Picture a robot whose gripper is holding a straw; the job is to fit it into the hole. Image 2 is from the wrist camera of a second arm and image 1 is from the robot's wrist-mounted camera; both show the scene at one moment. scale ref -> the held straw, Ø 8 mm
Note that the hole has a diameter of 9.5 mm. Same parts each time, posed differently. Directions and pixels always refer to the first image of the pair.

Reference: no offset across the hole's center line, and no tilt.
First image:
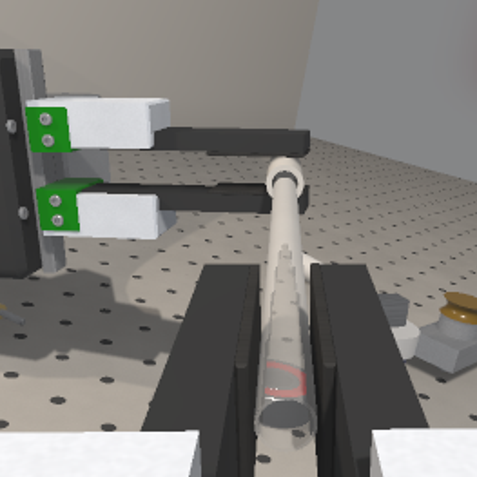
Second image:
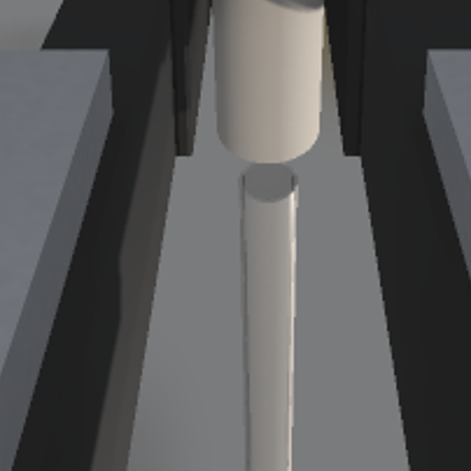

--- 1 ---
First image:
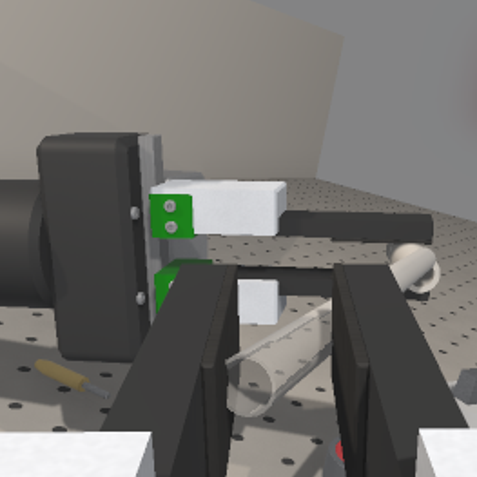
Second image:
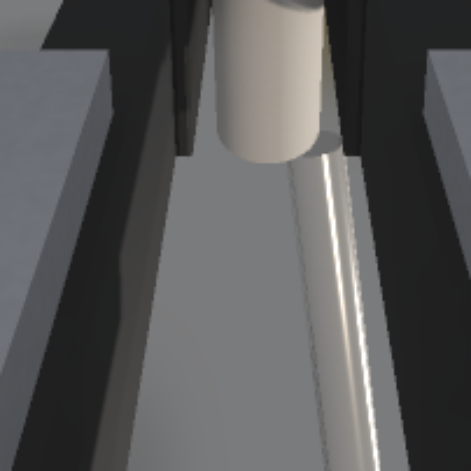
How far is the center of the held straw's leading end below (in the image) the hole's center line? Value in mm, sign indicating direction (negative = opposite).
-6.2
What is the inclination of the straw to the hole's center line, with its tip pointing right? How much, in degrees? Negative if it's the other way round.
19
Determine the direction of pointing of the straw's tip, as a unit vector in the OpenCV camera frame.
[0.29, -0.18, 0.94]

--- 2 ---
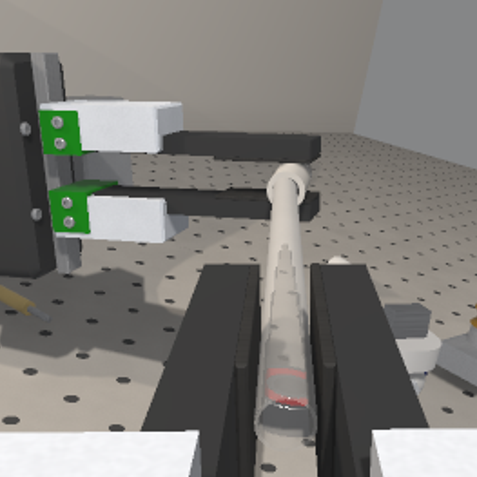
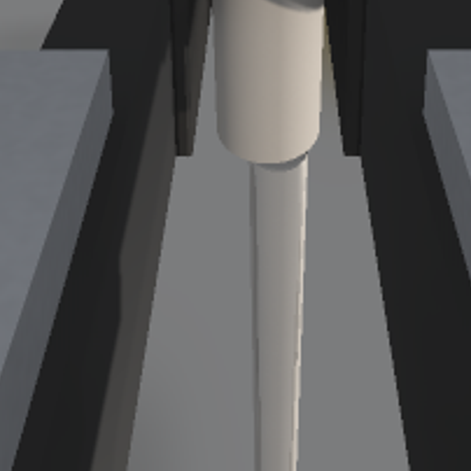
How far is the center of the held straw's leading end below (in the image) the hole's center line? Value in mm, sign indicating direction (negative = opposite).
-1.4
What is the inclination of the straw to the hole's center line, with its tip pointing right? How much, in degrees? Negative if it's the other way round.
-6
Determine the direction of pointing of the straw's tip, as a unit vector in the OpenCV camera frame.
[-0.03, -0.35, 0.93]

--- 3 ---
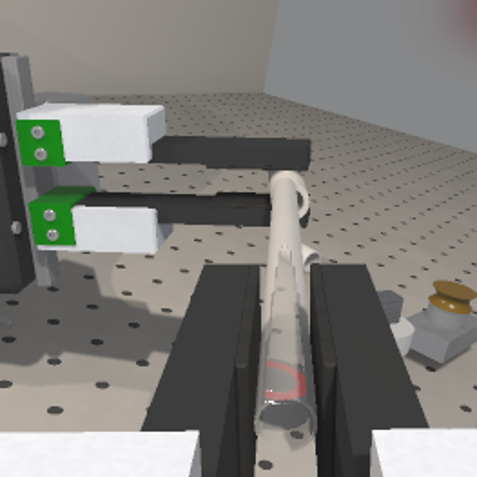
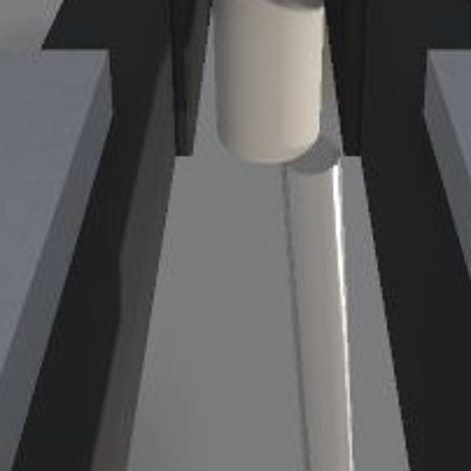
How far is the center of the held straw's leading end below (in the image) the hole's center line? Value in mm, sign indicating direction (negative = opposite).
-5.5
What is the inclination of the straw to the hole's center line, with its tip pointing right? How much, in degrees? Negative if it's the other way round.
3
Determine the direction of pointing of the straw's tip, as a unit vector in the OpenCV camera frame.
[-0.03, -0.35, 0.93]

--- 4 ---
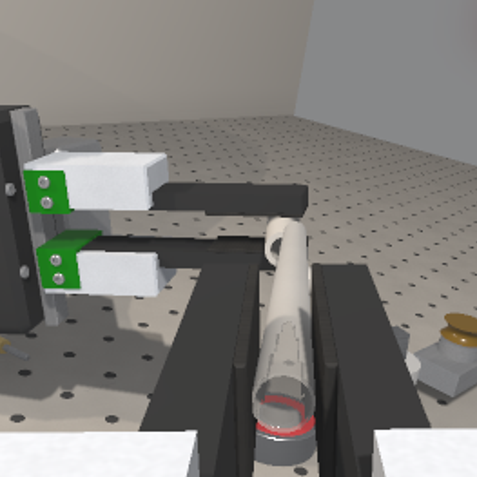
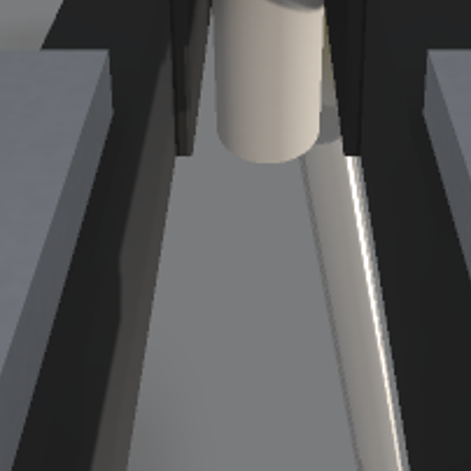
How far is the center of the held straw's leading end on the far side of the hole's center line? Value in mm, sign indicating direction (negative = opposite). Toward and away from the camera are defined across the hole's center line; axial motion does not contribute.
-7.4
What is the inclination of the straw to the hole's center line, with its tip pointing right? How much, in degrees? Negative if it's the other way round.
1
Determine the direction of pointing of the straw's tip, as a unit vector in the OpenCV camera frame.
[-0.01, -0.25, 0.97]

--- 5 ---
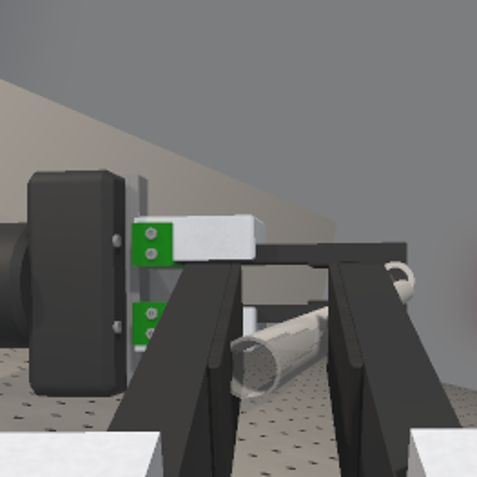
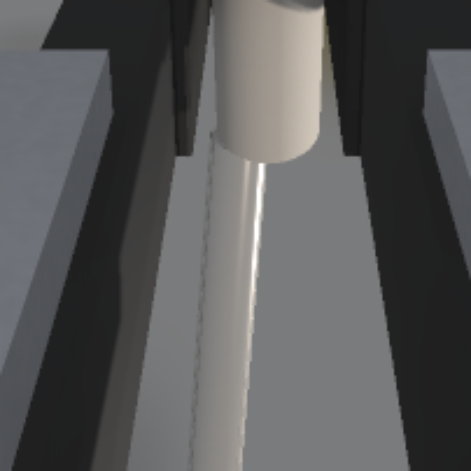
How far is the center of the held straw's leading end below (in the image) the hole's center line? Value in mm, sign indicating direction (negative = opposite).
4.0
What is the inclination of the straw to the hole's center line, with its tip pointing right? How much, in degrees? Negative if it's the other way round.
16
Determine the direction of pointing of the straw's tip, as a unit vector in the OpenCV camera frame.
[0.25, -0.10, 0.96]
